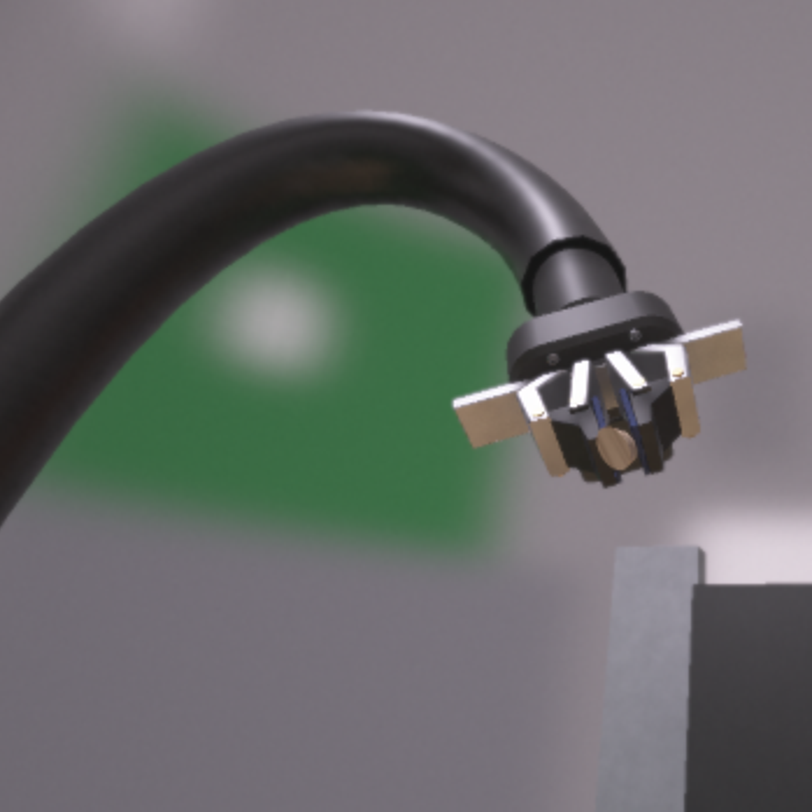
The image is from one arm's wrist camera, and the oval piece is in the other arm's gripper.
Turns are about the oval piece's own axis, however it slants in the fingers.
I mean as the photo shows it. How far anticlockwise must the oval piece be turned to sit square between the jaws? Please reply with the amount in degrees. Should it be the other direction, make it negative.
-12
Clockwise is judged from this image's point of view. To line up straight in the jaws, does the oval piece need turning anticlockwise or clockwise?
Clockwise
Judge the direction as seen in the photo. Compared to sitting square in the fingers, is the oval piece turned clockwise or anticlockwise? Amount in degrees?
12 deg anticlockwise
